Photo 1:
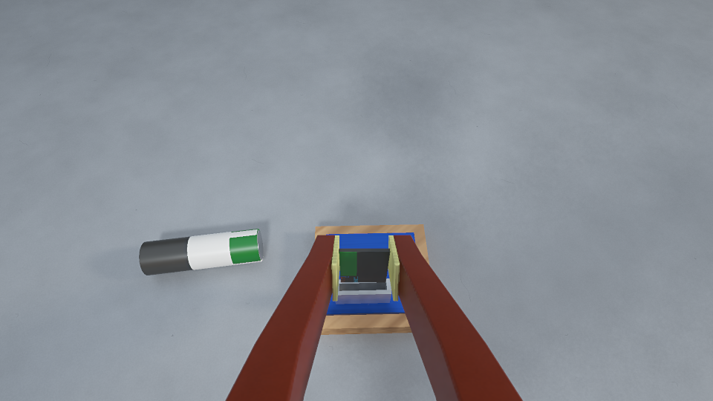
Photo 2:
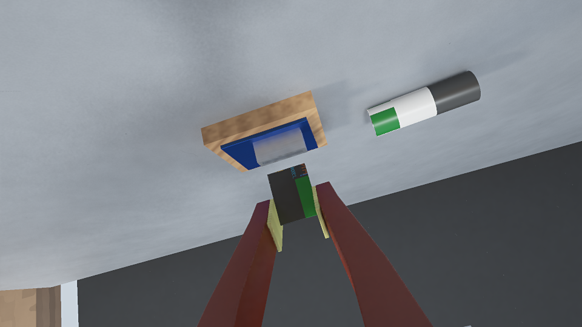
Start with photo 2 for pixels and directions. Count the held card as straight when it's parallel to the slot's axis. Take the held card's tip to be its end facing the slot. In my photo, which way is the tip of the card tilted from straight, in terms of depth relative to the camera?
Toward the camera
